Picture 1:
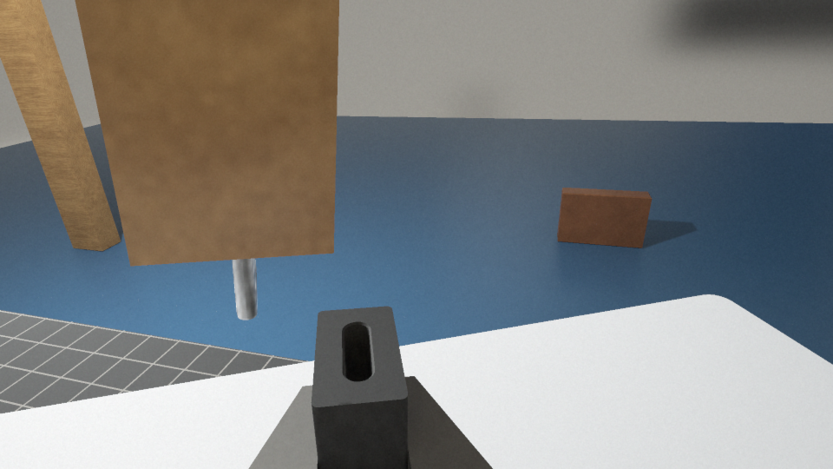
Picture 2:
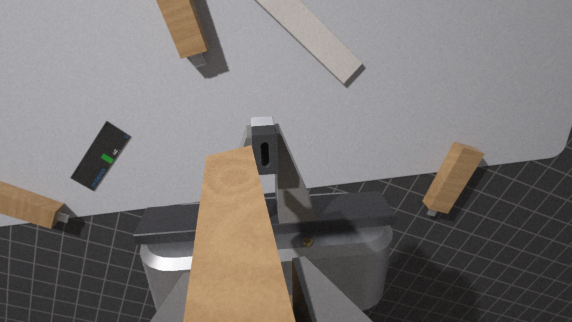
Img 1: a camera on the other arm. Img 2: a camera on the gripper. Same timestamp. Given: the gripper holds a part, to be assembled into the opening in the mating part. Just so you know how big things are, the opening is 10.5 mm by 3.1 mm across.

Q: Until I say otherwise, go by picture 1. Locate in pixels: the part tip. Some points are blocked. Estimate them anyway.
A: (247, 296)

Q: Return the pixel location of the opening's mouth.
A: (357, 349)

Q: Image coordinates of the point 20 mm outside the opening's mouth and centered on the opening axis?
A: (348, 184)

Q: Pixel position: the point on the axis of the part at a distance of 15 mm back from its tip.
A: (236, 158)

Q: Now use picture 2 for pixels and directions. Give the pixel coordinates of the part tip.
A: (235, 165)

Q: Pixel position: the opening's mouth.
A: (265, 155)

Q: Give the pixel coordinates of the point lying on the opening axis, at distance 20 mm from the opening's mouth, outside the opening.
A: (268, 179)

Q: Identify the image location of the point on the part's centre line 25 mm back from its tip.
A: (239, 202)

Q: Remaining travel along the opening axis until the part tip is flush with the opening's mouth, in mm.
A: 8 mm

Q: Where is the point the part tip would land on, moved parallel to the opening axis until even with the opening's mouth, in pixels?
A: (236, 156)

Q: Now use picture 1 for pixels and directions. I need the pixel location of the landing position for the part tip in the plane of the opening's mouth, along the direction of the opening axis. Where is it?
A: (258, 357)

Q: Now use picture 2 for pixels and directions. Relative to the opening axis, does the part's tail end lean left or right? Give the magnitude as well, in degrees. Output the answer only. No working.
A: right, 4°

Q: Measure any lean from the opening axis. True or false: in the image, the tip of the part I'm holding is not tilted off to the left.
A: False

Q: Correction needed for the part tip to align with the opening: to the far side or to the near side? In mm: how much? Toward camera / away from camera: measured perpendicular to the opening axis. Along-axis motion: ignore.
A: near side, 1 mm

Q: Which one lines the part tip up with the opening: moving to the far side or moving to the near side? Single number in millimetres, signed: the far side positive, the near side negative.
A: -1

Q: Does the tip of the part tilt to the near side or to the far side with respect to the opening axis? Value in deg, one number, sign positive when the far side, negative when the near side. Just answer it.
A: 0

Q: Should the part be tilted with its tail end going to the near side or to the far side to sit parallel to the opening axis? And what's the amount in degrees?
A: 0°

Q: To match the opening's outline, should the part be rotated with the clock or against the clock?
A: with
